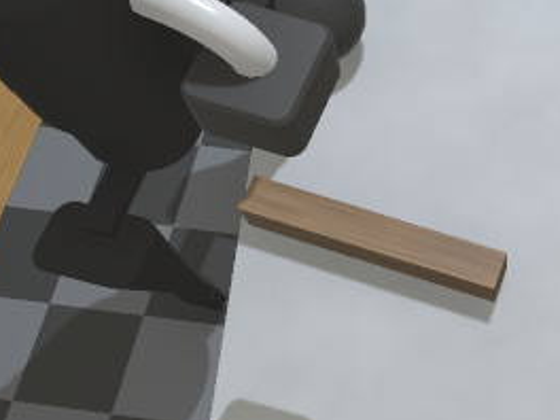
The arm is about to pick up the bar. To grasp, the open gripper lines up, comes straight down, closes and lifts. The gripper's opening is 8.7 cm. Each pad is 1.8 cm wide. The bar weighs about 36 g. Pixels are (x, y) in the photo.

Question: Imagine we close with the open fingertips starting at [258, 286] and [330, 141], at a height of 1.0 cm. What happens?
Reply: It's held firmly, and lifts cleanly.
